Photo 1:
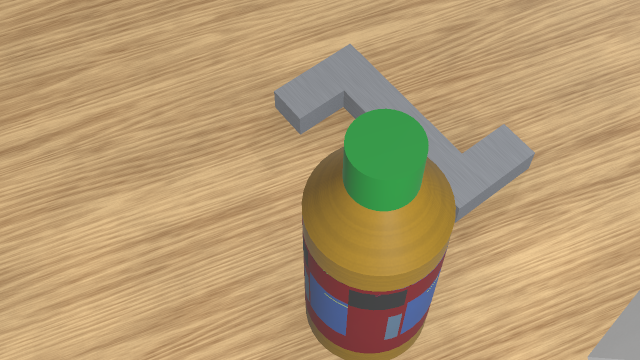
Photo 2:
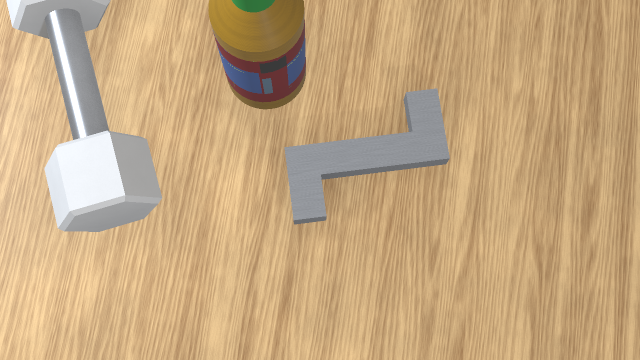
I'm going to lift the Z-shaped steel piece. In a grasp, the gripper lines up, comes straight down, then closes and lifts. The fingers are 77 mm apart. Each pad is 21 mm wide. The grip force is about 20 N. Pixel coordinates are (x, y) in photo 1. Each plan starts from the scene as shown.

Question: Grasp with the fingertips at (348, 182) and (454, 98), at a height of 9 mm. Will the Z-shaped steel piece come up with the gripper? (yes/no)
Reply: yes

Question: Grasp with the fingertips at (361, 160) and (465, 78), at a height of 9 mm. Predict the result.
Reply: It's held firmly, and lifts cleanly.

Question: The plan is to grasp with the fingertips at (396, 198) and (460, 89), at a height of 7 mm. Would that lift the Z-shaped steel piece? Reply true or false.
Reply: true

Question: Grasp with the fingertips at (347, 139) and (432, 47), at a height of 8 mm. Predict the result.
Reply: It's held firmly, and lifts cleanly.

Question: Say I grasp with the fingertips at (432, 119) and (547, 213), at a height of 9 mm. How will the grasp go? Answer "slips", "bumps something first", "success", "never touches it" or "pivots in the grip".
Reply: bumps something first

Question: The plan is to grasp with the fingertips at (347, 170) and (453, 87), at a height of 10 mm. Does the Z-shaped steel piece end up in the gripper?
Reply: Yes

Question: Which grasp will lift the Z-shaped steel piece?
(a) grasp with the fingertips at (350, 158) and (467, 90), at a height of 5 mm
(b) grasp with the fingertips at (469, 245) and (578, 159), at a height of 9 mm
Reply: (a)
